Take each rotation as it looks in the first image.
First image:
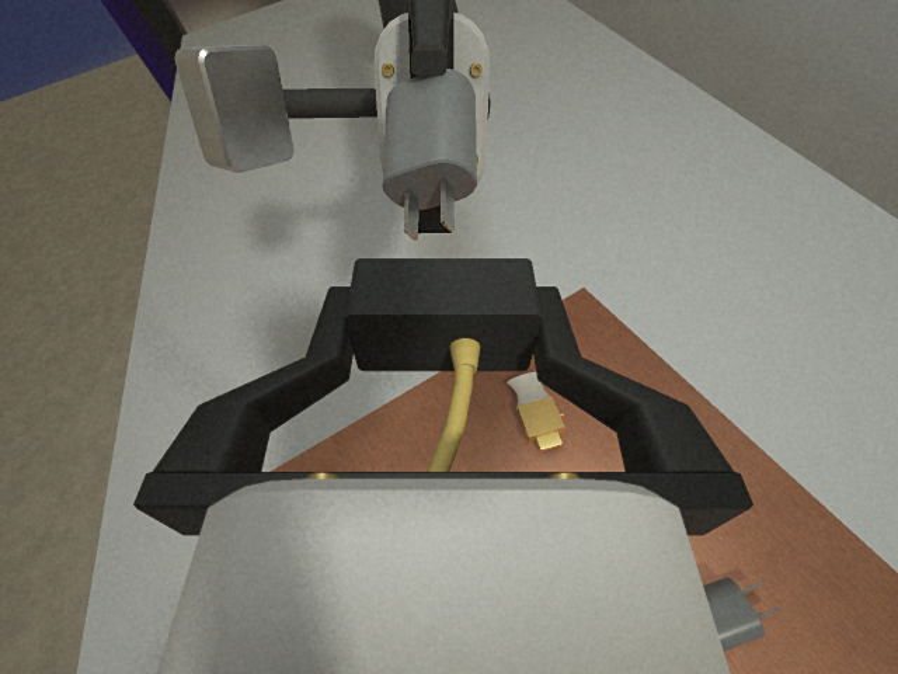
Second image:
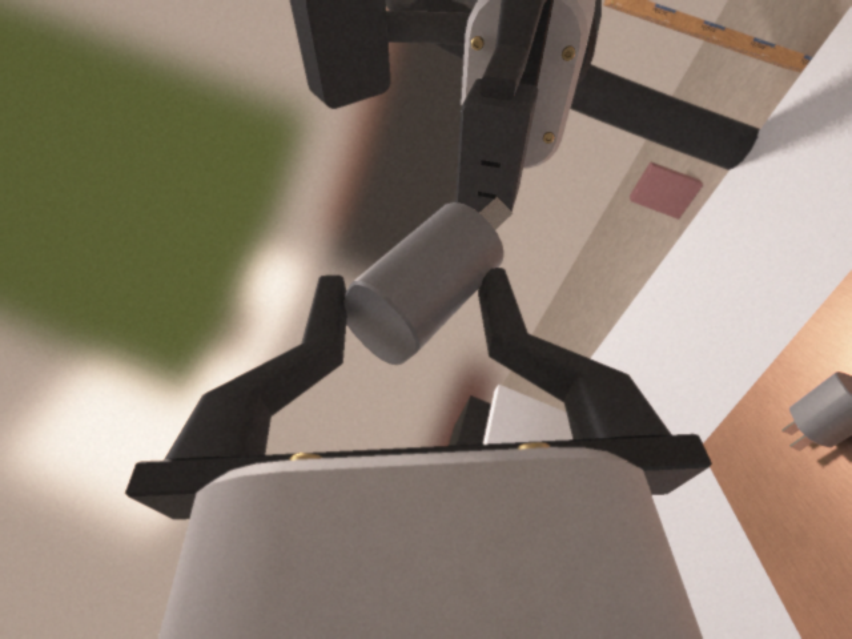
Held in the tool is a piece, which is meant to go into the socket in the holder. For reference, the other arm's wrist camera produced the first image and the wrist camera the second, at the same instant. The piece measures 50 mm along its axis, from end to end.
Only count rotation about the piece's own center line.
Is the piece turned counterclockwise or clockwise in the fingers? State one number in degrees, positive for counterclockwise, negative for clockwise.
26
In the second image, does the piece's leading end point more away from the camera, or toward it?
away
